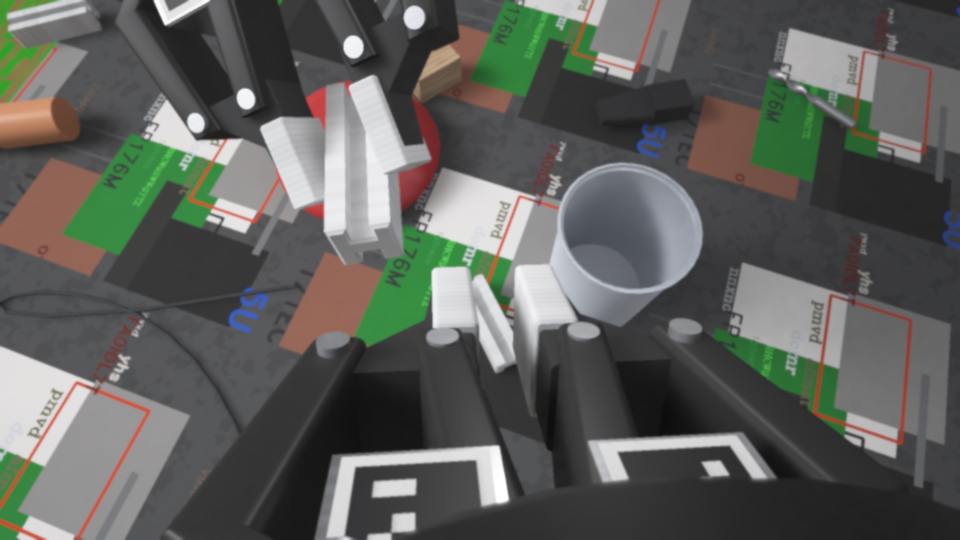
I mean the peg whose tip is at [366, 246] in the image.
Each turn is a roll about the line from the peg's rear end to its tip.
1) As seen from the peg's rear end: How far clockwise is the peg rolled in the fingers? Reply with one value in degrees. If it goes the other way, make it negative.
-18
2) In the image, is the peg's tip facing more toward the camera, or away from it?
toward
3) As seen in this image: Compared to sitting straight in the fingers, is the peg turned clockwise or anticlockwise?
clockwise
